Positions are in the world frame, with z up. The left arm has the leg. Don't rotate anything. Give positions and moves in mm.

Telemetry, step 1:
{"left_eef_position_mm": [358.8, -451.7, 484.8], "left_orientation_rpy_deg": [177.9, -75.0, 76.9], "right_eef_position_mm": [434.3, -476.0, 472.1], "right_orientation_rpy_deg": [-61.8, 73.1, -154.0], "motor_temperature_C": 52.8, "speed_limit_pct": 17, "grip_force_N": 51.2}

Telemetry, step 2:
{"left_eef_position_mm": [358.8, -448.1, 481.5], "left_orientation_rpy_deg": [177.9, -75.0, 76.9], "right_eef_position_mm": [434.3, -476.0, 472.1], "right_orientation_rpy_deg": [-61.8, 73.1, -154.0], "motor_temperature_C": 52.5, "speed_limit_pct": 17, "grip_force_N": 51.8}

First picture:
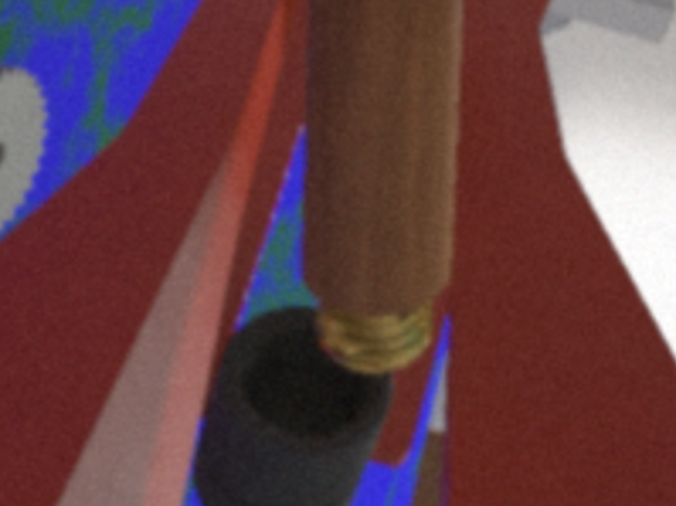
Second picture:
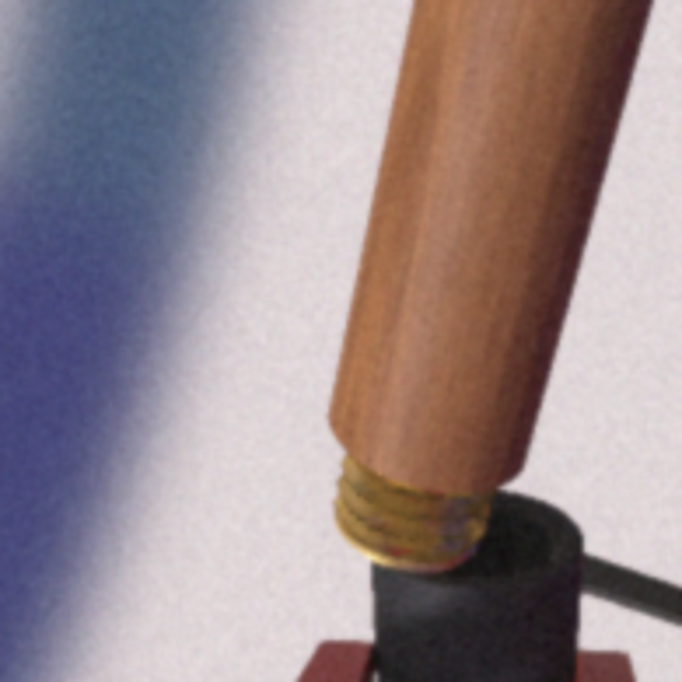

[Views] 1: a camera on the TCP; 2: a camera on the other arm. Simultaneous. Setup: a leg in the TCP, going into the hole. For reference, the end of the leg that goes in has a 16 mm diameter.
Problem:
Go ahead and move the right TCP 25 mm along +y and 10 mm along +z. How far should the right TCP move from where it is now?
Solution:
[0.0, 25.0, 10.0]
